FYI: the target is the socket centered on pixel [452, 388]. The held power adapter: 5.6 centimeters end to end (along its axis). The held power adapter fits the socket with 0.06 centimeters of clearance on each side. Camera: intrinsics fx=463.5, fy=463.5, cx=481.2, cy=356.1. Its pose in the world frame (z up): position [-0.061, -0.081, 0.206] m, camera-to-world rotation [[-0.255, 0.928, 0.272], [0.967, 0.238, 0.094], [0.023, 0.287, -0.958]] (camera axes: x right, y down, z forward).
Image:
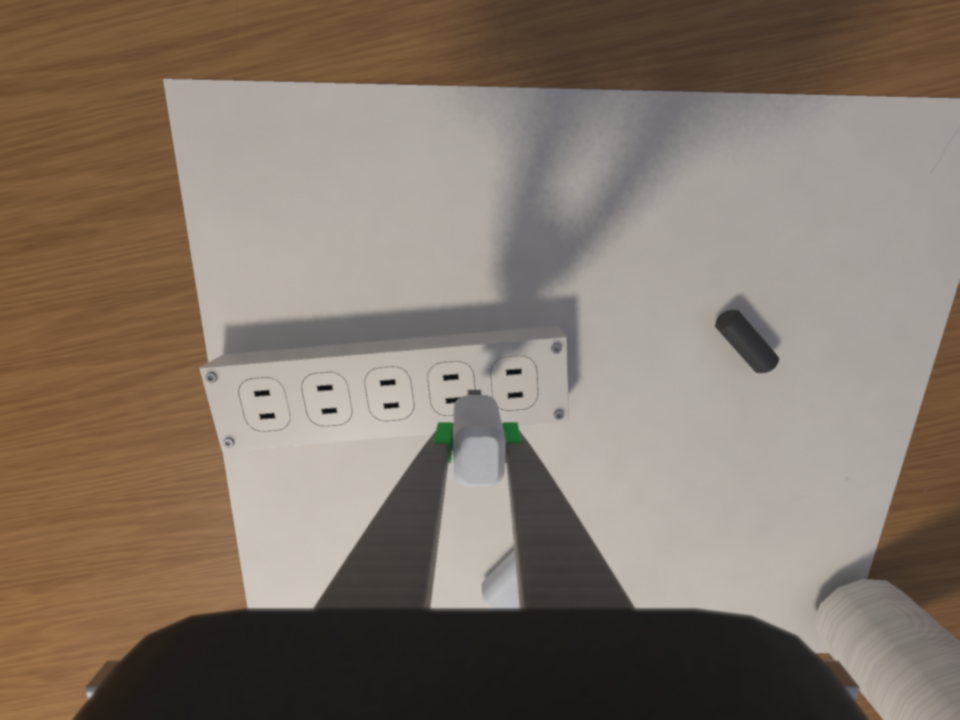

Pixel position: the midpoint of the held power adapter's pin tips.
(474, 403)
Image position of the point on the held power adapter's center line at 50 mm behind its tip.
(478, 453)
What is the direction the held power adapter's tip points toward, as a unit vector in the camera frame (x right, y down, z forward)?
[-0.05, -0.27, 0.96]
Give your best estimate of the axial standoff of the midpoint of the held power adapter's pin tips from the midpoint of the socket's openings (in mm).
19.8 mm
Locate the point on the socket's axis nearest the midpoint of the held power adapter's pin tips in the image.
(450, 403)
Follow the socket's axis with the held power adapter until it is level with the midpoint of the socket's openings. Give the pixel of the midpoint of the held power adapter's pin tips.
(474, 388)
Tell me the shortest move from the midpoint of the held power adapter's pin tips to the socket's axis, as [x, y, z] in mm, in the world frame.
[2.9, -10.9, 0.0]
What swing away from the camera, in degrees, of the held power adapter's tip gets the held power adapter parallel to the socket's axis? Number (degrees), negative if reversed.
-1
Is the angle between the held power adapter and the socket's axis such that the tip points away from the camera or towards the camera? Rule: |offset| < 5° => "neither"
neither
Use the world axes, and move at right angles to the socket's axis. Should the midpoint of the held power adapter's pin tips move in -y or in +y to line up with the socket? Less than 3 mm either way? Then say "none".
-y
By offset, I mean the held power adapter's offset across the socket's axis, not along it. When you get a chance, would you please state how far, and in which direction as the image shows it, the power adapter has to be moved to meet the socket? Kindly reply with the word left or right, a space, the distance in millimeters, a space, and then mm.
left 11.3 mm
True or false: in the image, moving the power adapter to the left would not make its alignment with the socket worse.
True
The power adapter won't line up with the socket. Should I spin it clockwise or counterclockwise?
Spin it 5° counterclockwise.
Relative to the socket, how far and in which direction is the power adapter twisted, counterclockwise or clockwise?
It's twisted 5° clockwise.
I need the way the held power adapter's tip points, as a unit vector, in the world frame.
[0.02, -0.02, -1.00]
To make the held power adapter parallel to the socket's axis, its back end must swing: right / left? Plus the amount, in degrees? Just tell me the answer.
left, 1°
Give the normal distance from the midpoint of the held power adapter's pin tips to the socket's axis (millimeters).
11.3 mm
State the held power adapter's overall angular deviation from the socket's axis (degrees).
2°
